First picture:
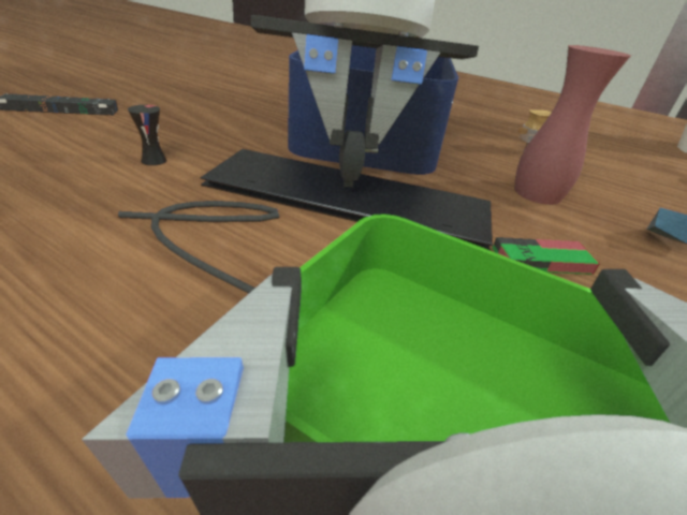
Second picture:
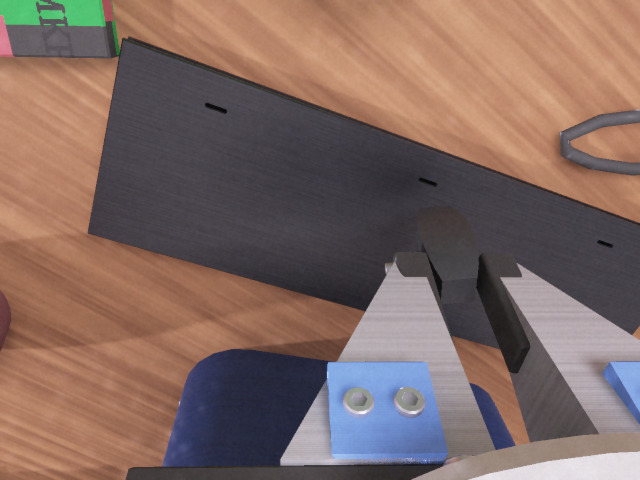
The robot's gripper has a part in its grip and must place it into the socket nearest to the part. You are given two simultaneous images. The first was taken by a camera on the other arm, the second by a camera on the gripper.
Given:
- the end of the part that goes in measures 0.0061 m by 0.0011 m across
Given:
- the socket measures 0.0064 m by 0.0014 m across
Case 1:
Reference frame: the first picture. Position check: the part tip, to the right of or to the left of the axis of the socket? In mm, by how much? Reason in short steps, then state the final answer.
Tip at [348, 186], socket at [345, 202]
Gap along the axis ≈ 9.3 mm
Pushed straight in, it lands at [346, 199]
Its miss has a component of 1.2 px to the right
Scale that way ≈ 1.52 px/mm
Offset = 1.2 / 1.52 = 0.8 mm
Final answer: 0.8 mm right
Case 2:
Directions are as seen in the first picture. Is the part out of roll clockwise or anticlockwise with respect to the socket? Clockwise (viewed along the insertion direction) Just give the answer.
Anticlockwise
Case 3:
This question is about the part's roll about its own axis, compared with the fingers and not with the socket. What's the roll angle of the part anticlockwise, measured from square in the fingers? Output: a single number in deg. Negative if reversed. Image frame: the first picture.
+8
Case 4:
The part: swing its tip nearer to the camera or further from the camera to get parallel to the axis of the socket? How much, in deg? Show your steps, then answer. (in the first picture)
If it were straight, the part would be seen about 64° from end-on
It's seen about 77° from end-on
Its rear end leans 77 - 64 = 13° further from the camera, so its tip points nearer to the camera
Final answer: 13° further
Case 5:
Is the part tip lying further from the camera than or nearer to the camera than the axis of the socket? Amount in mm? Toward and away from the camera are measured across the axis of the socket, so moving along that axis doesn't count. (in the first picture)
4.9 mm further
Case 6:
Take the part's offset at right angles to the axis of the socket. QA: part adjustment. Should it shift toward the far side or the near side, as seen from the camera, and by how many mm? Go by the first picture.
Near side, 4.9 mm
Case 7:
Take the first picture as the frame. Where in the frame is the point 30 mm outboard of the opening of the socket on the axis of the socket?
[350, 159]
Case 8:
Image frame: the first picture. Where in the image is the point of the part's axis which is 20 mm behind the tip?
[351, 155]
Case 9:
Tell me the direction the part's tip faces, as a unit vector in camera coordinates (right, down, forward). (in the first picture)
[-0.11, 0.92, 0.39]
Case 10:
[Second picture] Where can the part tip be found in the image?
[429, 208]
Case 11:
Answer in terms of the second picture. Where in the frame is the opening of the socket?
[428, 182]
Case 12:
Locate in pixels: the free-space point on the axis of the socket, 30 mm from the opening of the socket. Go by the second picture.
[458, 221]
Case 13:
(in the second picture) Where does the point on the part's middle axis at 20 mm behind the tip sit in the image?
[445, 252]
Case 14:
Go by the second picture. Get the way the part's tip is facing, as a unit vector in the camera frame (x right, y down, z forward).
[-0.02, -0.63, 0.78]
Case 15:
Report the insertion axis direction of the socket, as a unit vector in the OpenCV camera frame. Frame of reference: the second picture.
[-0.05, -0.44, 0.90]
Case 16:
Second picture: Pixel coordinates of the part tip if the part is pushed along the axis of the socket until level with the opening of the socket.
[422, 196]
